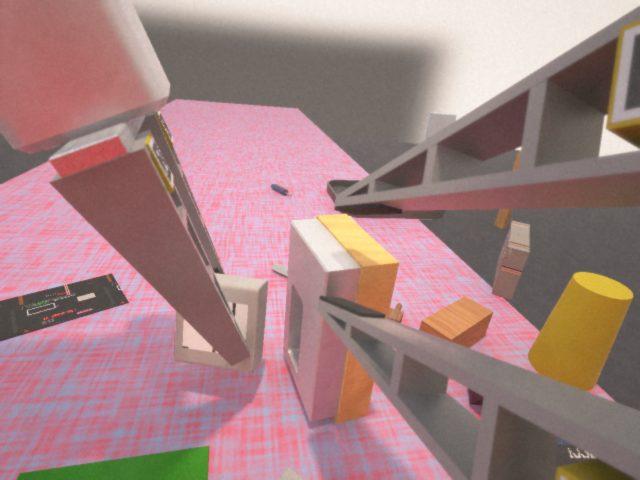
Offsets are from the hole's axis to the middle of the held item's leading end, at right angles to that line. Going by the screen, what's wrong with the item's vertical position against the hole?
It's high

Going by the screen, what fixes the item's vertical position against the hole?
Bring it lower

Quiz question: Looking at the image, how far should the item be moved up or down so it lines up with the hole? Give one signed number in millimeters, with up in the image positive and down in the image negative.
-4.7 mm

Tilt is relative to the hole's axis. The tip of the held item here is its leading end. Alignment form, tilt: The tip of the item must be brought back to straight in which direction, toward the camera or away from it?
The tip must be brought back 23° away from the camera.

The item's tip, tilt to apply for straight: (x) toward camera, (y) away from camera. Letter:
y

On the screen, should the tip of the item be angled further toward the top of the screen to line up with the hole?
Yes
